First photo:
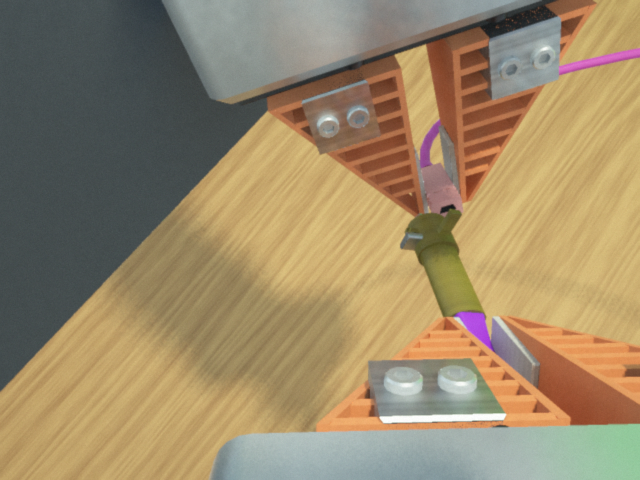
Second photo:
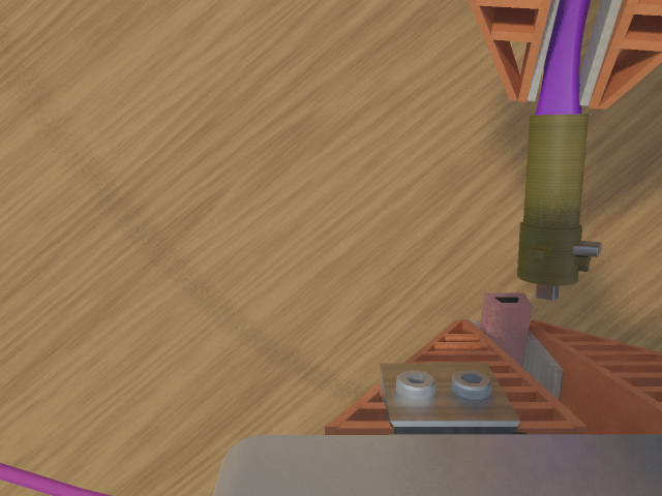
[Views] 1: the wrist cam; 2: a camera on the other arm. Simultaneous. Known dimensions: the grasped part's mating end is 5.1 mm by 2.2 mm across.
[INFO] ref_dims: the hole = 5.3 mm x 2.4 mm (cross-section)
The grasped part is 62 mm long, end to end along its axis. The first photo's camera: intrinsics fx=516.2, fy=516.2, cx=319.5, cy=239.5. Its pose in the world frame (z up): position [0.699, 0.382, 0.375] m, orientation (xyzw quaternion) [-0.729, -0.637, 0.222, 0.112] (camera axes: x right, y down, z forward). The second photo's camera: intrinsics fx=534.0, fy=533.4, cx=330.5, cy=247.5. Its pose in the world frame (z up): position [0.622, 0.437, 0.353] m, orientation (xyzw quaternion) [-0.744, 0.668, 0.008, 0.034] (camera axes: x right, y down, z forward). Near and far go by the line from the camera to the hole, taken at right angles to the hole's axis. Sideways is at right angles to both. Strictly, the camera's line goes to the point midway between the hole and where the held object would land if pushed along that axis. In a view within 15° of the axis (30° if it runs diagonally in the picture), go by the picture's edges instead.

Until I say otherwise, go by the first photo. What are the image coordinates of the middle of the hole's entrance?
(447, 208)
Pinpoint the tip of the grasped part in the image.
(422, 216)
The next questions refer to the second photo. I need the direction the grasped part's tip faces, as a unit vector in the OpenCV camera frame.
[0.02, 0.97, 0.22]
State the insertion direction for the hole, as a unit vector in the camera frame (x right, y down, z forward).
[0.01, 0.91, 0.42]
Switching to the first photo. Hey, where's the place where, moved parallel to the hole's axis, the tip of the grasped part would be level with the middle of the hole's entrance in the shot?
(422, 215)
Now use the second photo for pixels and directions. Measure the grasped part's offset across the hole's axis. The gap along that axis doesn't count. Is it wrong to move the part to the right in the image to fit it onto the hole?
Yes
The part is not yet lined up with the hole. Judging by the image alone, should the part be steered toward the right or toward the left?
Toward the left
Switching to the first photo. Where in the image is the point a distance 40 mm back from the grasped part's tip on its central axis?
(466, 321)
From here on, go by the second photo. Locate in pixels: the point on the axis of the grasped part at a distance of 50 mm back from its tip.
(562, 63)
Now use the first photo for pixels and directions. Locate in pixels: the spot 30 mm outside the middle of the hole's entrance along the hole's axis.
(478, 267)
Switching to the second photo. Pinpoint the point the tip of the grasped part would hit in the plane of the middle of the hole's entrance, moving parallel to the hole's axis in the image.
(544, 300)
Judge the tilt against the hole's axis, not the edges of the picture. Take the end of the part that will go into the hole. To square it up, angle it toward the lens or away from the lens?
Away from the lens
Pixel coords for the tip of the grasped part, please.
(545, 297)
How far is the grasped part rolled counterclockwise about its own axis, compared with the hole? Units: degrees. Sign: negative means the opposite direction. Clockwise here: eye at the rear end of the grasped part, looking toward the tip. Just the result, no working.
-33
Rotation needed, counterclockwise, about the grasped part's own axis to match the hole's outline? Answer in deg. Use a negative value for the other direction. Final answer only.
33
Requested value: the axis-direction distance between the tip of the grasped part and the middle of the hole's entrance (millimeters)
1 mm
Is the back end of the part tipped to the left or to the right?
left
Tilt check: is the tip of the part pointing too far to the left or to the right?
right
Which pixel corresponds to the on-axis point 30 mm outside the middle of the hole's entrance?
(527, 170)
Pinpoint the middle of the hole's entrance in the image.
(507, 299)
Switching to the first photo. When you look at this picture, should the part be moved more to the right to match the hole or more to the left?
right
